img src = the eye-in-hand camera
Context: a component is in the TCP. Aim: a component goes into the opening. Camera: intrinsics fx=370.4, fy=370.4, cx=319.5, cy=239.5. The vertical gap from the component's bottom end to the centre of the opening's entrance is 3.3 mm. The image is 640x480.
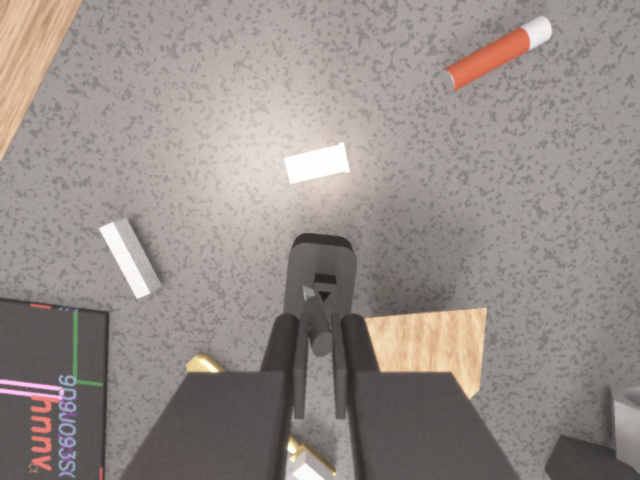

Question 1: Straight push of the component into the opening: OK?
Not yet. Swing the component's rear end 9 degrees to the left and 5 degrees toward the viewer, pivoting on its leading end. Turn it 19 degrees anticlockwise, as seen from its rear end. Shift the component 0.70 cm to the right and 0.30 cm away from the viewer. Then push it straight in.
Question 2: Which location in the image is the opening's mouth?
[324, 295]
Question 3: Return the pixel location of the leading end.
[306, 290]
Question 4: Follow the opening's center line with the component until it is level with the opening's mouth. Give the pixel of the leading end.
[306, 287]
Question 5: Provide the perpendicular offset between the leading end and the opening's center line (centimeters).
0.76
